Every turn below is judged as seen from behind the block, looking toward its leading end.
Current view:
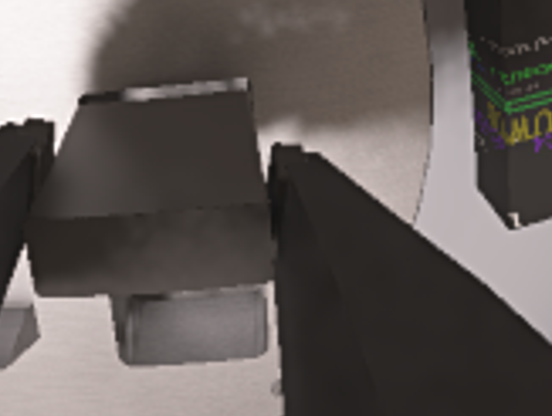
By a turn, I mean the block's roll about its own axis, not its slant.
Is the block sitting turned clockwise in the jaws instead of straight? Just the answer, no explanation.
no
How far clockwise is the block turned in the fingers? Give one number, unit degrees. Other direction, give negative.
-12
